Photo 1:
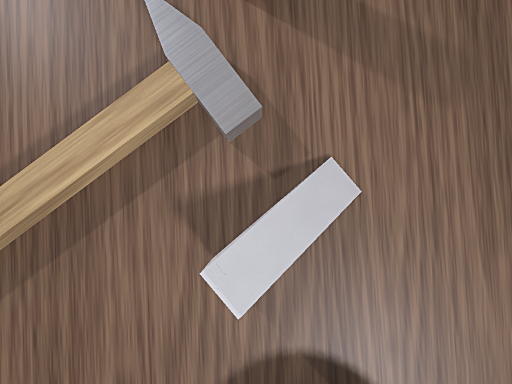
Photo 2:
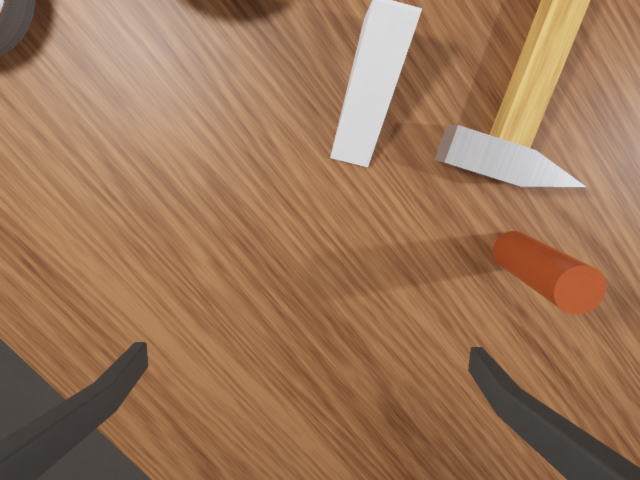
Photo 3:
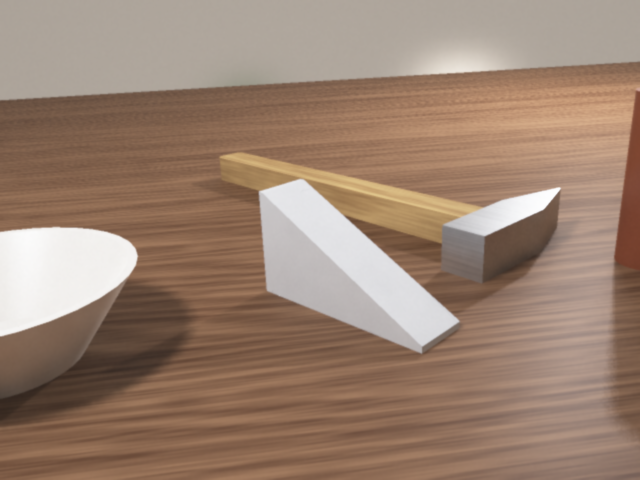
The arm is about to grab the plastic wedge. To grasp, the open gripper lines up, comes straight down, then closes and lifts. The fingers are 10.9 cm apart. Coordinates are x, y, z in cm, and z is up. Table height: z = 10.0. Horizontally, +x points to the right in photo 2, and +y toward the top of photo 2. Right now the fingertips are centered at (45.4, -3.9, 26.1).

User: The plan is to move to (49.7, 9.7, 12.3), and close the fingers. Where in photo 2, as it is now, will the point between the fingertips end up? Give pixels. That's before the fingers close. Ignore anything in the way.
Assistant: (385, 20)

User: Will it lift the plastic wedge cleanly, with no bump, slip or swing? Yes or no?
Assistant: Yes

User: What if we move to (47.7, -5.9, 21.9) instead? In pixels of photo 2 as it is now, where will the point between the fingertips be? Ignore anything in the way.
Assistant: (363, 351)

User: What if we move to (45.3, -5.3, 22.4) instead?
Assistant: (309, 343)
